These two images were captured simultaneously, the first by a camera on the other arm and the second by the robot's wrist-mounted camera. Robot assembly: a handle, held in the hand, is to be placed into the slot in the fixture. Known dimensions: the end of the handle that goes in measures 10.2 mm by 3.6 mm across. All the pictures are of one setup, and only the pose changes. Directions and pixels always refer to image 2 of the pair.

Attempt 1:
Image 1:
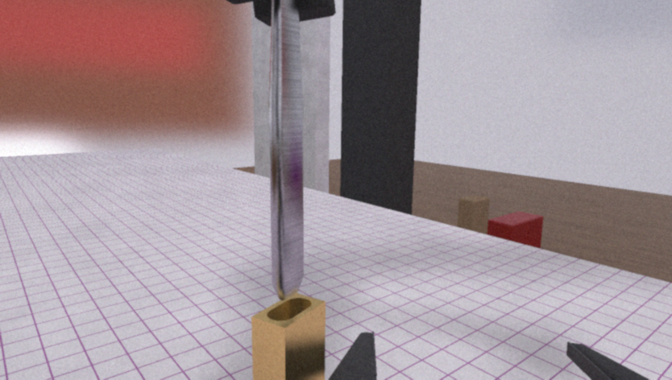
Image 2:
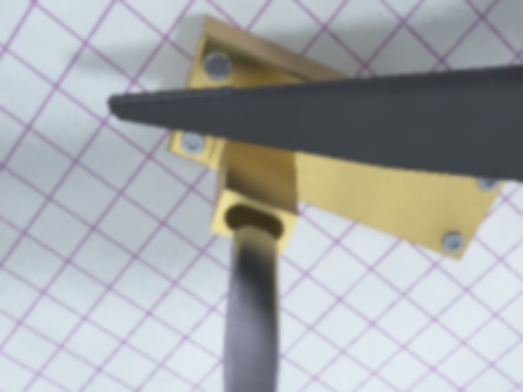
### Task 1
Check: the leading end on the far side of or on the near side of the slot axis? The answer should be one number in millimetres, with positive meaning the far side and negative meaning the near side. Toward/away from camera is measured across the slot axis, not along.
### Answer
+0.2
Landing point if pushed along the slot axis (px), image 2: [256, 224]

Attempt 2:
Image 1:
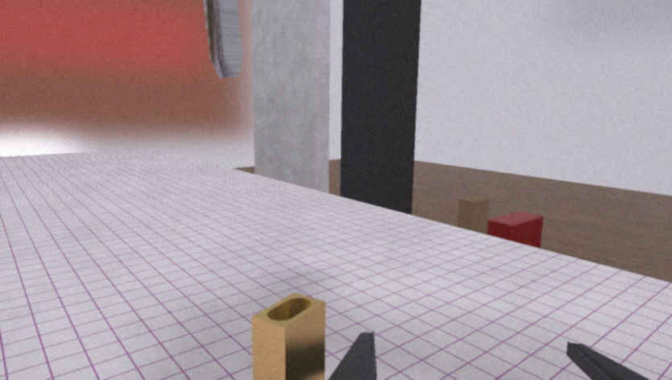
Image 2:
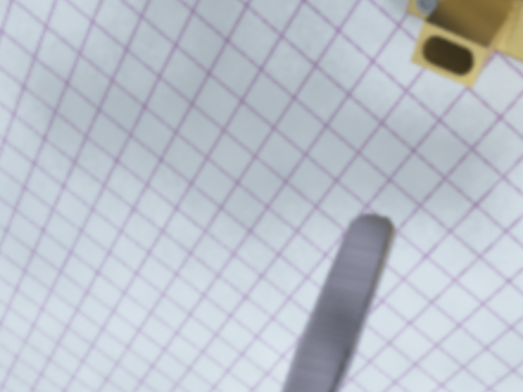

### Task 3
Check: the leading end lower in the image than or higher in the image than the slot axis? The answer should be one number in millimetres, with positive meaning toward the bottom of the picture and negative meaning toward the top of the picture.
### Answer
+15.0
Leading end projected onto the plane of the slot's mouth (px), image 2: [441, 117]

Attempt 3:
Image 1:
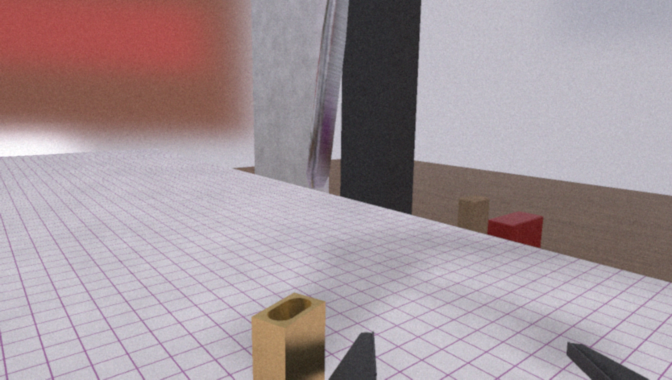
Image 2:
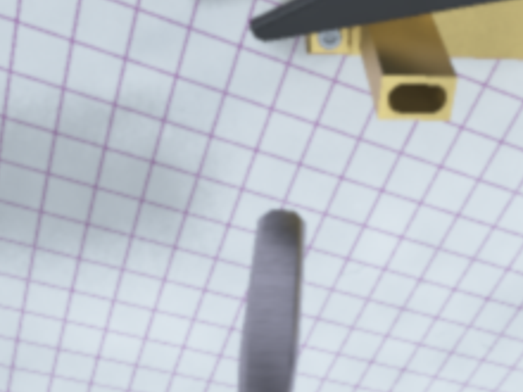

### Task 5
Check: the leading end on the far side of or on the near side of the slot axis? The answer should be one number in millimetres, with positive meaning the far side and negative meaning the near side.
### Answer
+4.8
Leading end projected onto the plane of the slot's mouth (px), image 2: [277, 152]

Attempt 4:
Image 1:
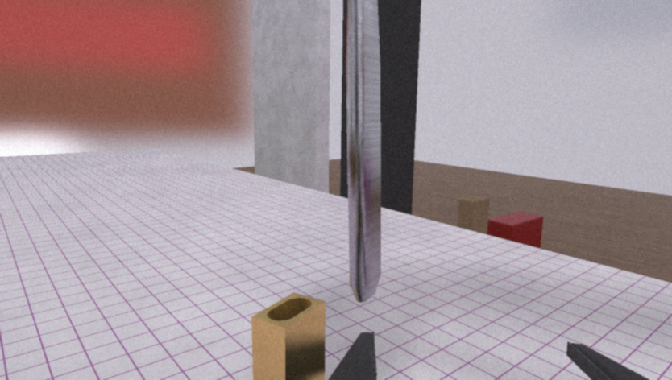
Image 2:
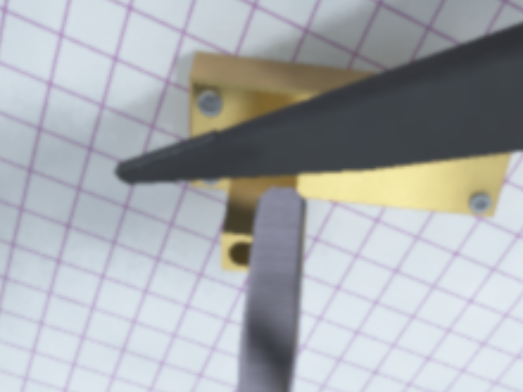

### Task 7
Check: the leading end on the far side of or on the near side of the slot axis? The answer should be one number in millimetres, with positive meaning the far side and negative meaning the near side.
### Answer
-23.8
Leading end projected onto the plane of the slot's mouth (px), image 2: [285, 164]
